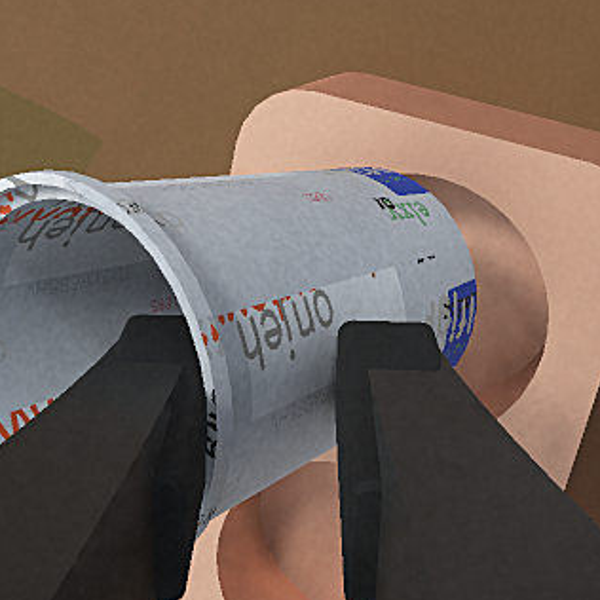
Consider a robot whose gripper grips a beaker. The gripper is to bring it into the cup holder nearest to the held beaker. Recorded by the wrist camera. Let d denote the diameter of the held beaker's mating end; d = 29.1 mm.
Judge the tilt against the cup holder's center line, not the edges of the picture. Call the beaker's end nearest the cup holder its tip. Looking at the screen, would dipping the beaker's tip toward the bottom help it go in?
No

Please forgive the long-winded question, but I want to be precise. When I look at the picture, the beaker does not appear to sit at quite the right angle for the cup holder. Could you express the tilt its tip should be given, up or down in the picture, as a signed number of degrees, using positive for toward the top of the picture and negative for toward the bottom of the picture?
+2°

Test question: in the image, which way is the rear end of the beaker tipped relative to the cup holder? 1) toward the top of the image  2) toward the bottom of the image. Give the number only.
1

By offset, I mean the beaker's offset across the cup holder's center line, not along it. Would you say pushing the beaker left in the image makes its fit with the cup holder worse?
Yes

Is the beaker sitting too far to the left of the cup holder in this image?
Yes

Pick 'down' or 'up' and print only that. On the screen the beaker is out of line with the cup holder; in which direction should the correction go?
down

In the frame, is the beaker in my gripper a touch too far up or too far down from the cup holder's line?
up

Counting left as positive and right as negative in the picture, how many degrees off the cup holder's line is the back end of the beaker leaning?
20°
